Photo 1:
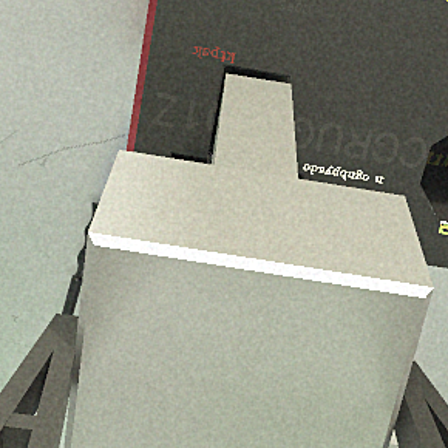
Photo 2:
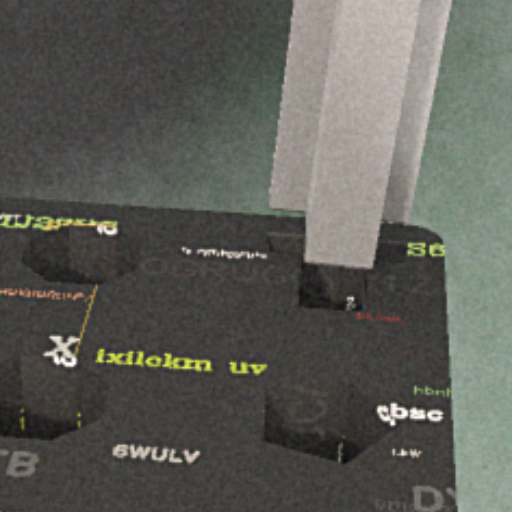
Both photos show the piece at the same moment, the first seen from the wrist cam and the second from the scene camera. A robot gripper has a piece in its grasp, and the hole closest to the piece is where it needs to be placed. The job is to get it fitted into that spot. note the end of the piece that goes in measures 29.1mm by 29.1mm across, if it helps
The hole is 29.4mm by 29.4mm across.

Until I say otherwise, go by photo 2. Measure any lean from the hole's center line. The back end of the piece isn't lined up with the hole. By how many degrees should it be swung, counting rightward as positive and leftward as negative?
-3°

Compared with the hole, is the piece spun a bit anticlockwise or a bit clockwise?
anticlockwise

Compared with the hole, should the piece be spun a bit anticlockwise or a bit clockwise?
clockwise

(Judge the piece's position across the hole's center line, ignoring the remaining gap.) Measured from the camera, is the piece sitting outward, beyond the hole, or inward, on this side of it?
Inward
